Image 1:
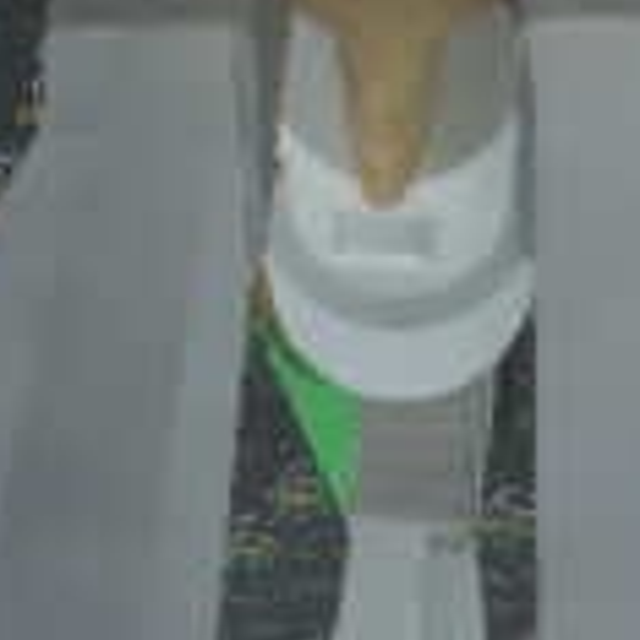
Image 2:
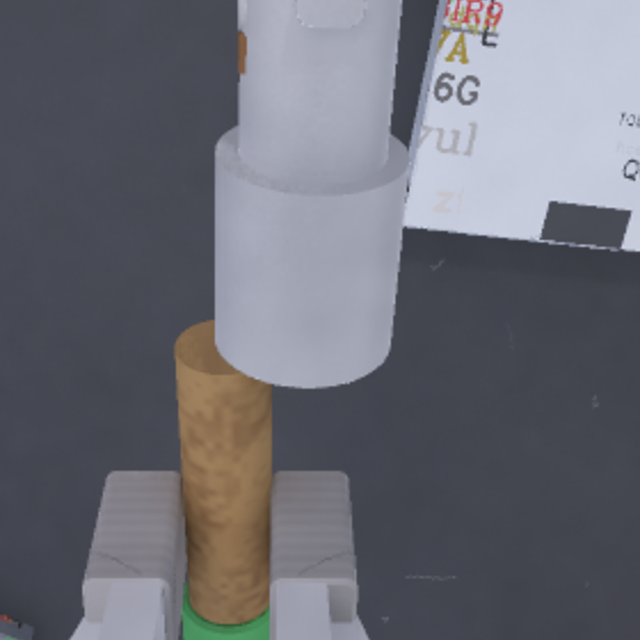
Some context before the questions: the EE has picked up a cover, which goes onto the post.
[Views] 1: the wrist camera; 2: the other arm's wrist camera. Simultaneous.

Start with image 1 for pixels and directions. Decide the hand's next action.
Tilt the cover's rear end 2° down in the image, pivoting on its leading end. Move the cover 7.6 mm left and 6.1 mm up in the image. Then slide it straight on.
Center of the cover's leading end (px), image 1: [402, 267]
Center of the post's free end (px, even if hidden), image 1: [297, 193]
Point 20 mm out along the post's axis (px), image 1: [273, 119]
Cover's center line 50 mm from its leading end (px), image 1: [395, 30]
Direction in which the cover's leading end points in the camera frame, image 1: [-0.05, 0.45, 0.89]
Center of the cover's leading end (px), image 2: [302, 339]
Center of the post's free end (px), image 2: [223, 346]
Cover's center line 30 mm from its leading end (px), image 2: [318, 45]
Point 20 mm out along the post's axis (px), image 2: [218, 175]
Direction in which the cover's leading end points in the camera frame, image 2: [-0.04, 0.80, 0.60]
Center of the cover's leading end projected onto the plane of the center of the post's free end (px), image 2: [301, 376]
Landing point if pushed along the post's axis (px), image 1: [405, 282]
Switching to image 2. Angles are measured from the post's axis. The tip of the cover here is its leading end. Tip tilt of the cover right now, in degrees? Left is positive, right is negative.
+2°
